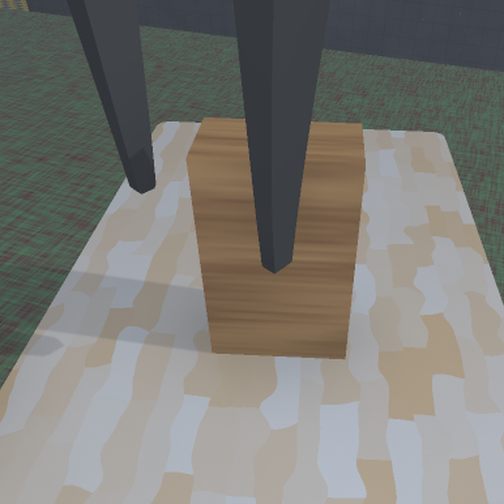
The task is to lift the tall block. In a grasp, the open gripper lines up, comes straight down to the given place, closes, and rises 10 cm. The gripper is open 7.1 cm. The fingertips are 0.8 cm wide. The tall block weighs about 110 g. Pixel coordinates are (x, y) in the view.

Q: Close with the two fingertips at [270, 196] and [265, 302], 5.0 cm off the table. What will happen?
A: It's held firmly, and lifts cleanly.
